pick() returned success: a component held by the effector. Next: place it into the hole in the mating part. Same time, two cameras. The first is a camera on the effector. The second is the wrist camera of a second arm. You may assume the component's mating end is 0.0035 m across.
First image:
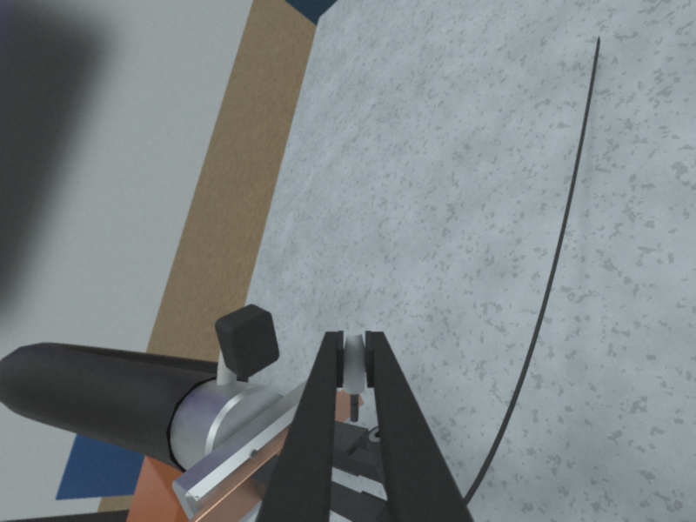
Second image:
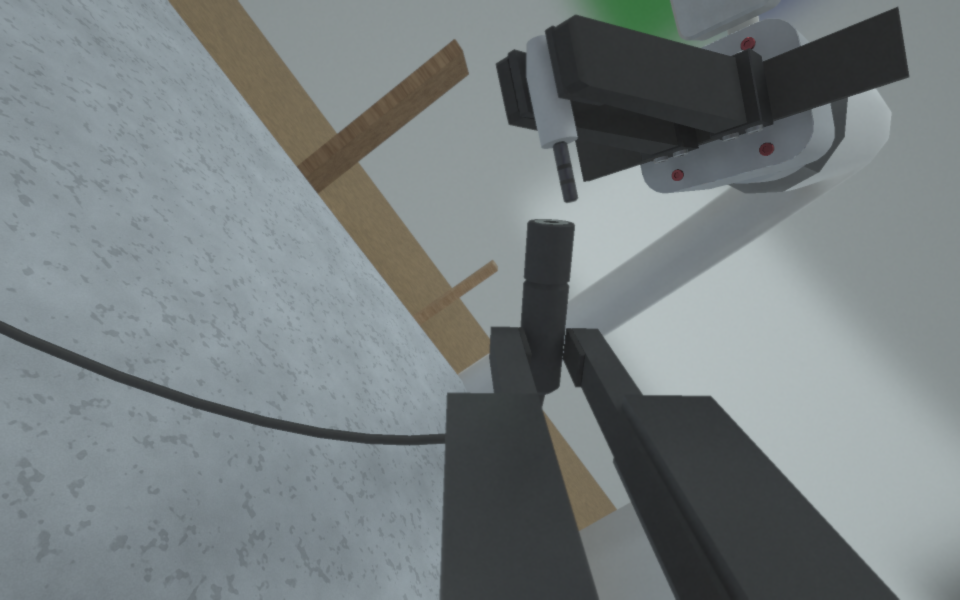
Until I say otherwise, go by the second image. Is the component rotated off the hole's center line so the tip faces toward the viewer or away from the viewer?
Toward

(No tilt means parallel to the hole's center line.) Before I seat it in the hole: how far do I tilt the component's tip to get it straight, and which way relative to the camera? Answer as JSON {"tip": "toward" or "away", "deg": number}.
{"tip": "away", "deg": 11}

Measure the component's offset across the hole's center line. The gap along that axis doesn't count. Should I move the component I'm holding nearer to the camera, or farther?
I should move it farther.

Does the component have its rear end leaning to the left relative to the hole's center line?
Yes

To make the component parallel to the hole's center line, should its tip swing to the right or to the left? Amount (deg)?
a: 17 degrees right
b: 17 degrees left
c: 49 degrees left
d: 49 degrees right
b
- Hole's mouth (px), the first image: (379, 434)
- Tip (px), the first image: (354, 420)
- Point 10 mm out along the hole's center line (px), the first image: (371, 412)
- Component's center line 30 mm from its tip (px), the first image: (354, 351)
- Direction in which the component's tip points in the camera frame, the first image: [0.00, 0.98, 0.17]
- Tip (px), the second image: (571, 202)
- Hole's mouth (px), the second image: (551, 222)
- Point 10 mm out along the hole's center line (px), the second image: (554, 182)
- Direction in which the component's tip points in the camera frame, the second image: [0.22, 0.97, 0.06]
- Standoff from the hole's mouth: 6 mm
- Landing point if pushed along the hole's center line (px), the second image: (569, 227)
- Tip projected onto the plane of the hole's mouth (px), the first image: (359, 433)

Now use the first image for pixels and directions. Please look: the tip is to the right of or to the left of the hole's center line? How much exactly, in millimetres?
Left, 7 mm

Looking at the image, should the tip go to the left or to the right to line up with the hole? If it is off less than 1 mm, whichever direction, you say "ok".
Right
